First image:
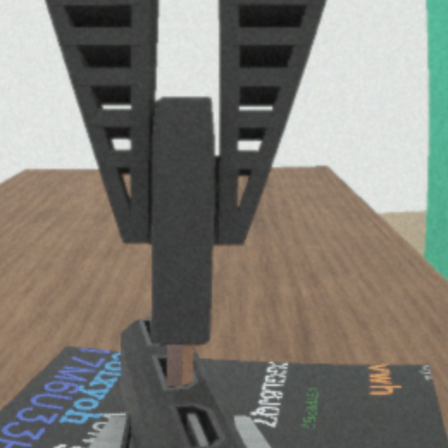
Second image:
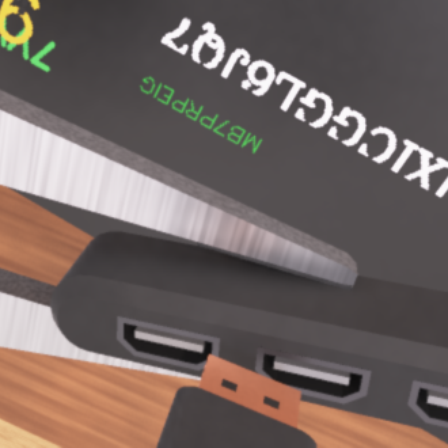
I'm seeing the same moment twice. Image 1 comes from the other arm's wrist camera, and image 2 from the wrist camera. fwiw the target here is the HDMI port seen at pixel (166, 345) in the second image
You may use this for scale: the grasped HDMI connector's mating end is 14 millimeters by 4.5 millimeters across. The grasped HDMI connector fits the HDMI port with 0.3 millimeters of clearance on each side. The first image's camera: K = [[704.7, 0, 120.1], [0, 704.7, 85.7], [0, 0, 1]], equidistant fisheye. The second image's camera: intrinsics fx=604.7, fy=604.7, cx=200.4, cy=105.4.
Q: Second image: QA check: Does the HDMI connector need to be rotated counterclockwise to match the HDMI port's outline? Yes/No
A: Yes
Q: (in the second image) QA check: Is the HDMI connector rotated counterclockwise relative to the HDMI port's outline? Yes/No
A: No
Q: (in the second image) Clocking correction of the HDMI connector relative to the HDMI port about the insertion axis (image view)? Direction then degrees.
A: CCW 13 deg
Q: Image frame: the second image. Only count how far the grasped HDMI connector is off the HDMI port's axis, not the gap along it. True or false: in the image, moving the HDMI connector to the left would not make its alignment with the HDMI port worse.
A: True
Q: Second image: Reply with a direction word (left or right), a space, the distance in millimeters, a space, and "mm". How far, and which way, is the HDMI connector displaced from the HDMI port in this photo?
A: right 14 mm
